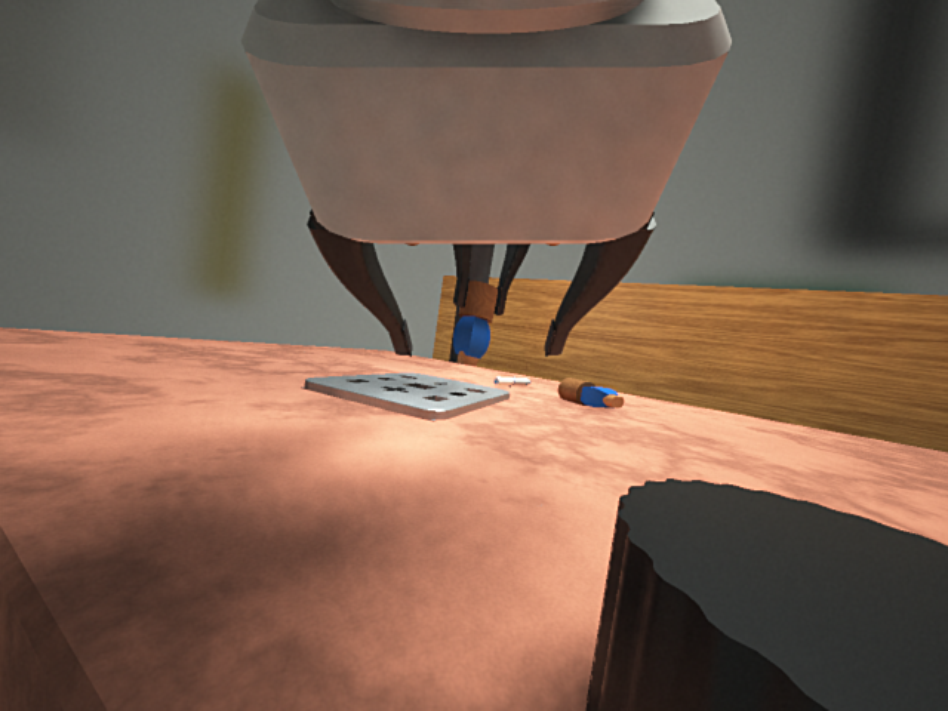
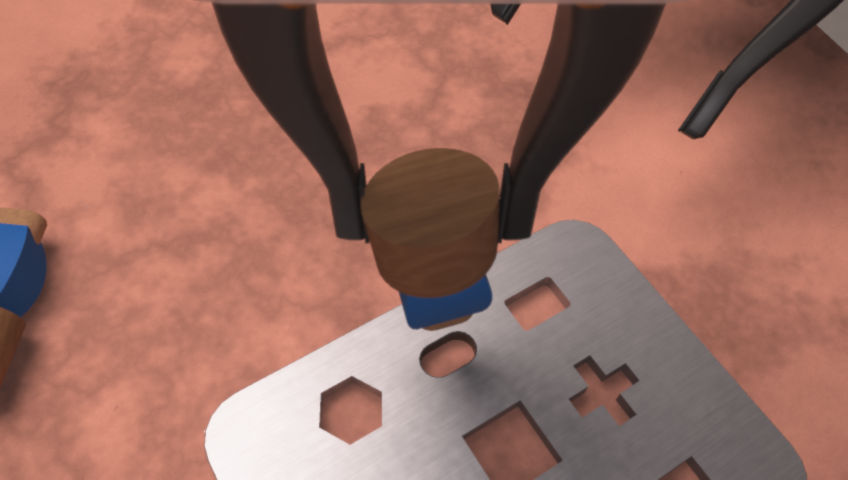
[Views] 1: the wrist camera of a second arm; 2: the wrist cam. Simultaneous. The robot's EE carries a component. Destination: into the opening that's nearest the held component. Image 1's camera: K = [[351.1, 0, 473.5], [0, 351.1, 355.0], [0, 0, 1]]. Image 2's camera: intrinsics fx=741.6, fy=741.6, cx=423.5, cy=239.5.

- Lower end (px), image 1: (466, 364)
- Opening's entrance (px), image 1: (458, 394)
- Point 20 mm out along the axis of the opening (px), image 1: (461, 366)
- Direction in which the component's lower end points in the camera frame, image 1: [-0.18, 0.98, -0.05]
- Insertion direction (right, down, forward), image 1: [-0.14, 0.99, 0.04]
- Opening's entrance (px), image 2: (448, 353)
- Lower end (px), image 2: (444, 311)
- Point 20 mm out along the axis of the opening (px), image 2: (451, 323)
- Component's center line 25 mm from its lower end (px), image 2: (439, 268)
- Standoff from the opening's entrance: 21.8 mm
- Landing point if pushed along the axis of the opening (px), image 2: (440, 344)
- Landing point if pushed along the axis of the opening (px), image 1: (462, 394)
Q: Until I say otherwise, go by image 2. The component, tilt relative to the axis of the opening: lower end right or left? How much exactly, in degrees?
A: 4.9 deg right
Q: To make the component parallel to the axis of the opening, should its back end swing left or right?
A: Right
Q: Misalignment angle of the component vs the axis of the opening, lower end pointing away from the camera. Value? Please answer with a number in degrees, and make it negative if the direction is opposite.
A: 3.6
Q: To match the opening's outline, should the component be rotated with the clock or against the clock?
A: against
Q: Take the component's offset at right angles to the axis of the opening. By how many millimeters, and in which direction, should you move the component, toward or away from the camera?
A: 2.6 mm toward the camera
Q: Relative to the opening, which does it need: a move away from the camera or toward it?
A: toward
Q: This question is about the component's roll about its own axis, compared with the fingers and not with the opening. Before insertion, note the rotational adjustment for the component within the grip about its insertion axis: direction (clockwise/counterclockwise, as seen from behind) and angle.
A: Clockwise, 15.0°
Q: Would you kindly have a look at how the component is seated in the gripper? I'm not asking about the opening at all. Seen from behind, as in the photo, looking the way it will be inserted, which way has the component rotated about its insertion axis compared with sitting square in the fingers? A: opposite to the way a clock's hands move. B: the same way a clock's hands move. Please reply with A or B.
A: A
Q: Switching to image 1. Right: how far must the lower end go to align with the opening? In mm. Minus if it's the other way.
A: -3.3
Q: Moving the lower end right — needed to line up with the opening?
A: No
